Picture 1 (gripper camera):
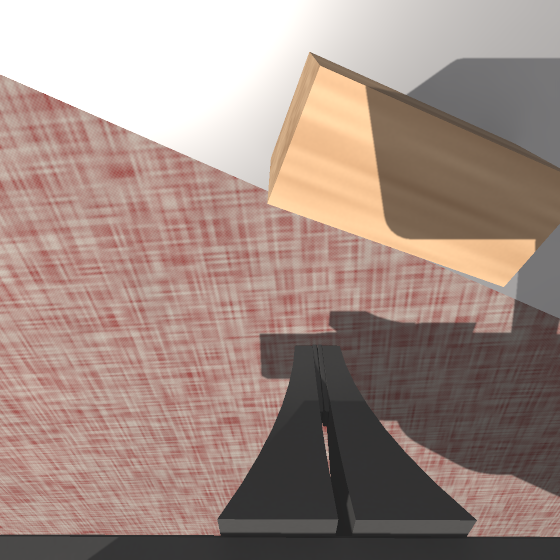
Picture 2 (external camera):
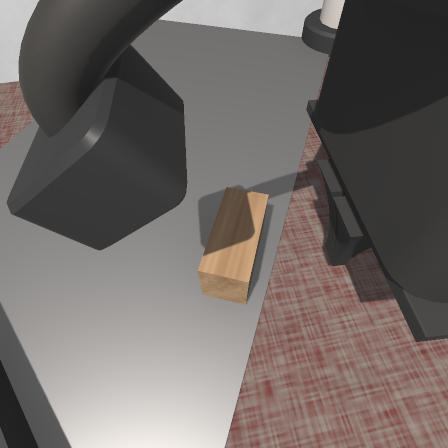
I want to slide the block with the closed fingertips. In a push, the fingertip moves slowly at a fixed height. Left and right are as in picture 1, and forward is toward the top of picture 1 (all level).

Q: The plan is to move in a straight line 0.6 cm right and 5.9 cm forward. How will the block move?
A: It slides, and turns clockwise by about 40° (seen from above).
